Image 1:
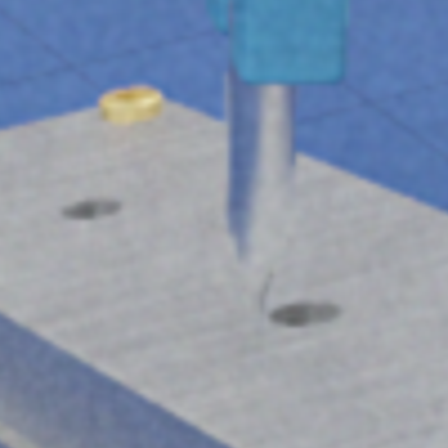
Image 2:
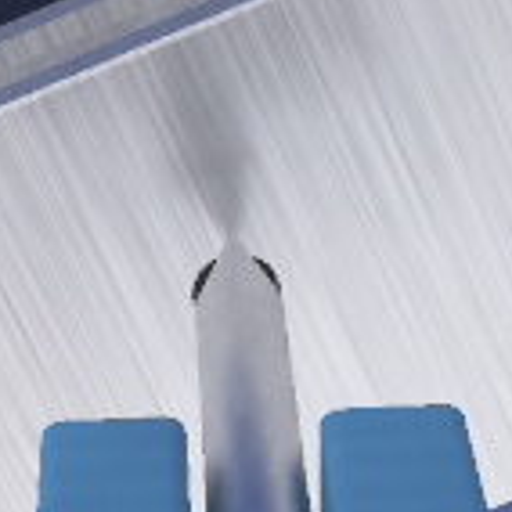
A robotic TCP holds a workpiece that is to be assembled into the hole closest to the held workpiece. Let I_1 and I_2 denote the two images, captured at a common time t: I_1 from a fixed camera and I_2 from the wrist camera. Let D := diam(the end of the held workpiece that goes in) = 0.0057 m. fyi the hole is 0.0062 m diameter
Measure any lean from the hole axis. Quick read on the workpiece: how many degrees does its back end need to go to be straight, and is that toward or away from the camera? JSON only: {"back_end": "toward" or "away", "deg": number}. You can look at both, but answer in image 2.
{"back_end": "toward", "deg": 6}
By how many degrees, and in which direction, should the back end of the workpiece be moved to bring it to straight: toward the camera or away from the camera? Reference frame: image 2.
6°, toward the camera
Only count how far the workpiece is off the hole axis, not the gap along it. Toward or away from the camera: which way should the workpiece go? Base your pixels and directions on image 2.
Away from the camera
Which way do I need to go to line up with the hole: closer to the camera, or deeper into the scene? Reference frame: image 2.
Deeper into the scene.
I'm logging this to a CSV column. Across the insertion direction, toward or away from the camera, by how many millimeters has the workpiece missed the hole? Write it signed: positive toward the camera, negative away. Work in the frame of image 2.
4.3
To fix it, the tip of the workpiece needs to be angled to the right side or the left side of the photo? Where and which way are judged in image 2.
It needs to be angled to the left side.
